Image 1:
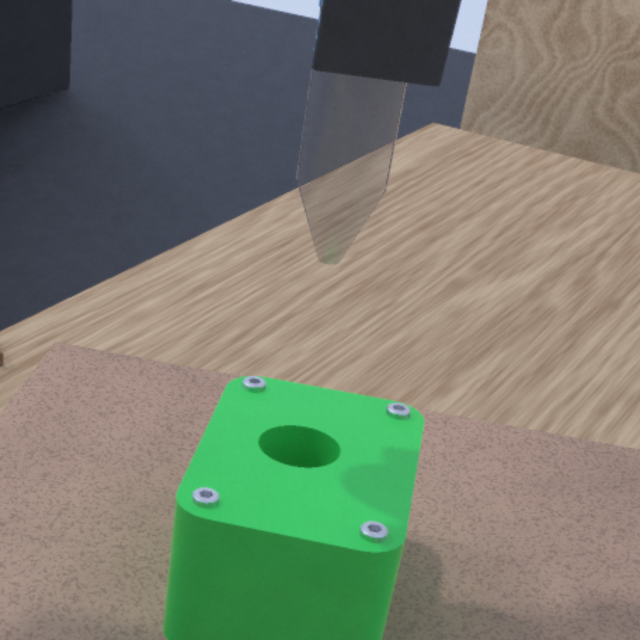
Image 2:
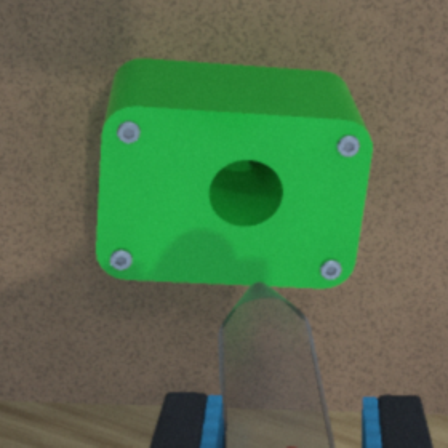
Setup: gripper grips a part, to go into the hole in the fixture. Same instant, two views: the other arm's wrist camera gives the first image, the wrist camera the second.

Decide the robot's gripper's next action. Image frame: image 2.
It's lined up and straight, so slide it straight in.
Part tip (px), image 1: [328, 260]
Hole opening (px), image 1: [299, 446]
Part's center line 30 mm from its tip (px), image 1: [357, 82]
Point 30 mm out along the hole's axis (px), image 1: [323, 300]
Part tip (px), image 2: [259, 291]
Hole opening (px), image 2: [246, 193]
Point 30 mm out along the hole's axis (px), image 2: [255, 269]
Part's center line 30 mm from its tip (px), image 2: [273, 406]
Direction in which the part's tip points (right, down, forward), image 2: [-0.07, -0.33, 0.94]
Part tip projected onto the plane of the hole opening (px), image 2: [246, 192]
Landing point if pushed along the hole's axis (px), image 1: [298, 445]
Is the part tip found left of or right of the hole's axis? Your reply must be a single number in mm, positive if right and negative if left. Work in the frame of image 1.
-0.2
